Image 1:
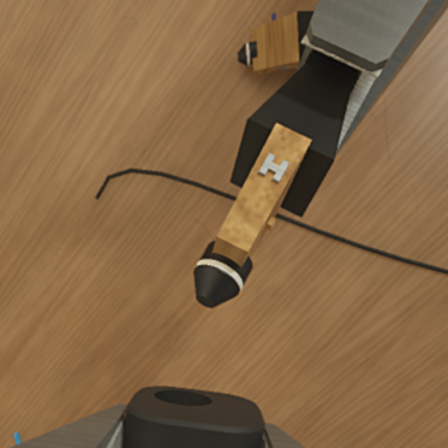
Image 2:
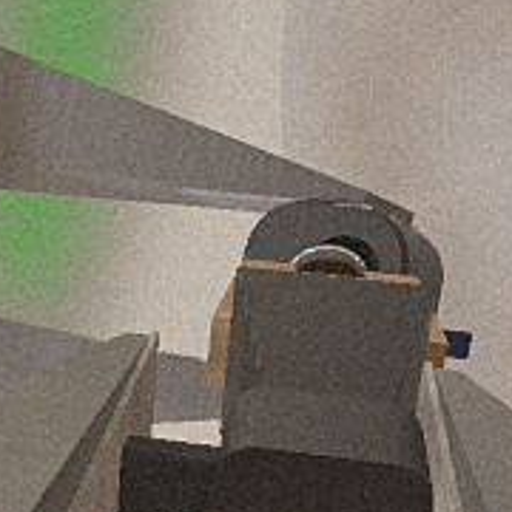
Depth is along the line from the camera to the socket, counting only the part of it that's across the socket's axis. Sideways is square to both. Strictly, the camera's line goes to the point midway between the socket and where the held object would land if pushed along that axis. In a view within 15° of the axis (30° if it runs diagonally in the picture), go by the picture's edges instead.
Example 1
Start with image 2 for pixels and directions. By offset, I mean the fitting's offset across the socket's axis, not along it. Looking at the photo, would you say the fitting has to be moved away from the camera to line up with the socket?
Yes
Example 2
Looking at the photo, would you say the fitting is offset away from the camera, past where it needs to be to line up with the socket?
No
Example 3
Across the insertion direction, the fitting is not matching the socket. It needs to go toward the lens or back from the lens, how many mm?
Back from the lens, 7.2 mm.
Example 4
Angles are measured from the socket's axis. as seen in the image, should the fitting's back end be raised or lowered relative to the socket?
it should be raised.
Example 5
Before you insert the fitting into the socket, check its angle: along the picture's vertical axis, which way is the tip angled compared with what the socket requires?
Up
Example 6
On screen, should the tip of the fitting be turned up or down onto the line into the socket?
down
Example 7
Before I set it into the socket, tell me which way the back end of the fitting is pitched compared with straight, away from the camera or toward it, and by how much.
Toward the camera by 31°
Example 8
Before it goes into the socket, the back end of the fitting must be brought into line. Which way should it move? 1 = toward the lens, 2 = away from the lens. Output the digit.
2
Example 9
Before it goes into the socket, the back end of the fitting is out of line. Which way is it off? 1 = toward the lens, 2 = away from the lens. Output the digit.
1
